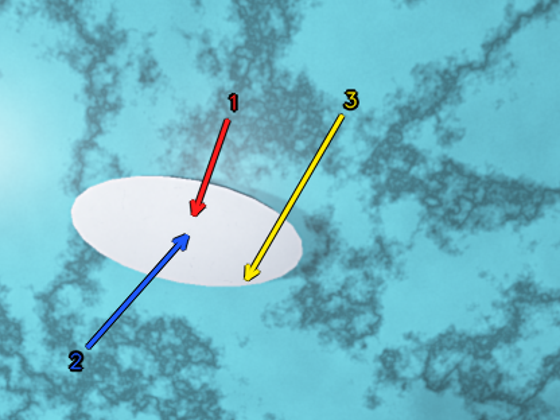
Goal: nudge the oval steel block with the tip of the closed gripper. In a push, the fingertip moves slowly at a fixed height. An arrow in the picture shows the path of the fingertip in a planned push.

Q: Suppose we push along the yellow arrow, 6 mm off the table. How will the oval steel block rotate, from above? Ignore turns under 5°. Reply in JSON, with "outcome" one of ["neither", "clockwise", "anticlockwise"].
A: {"outcome": "clockwise"}
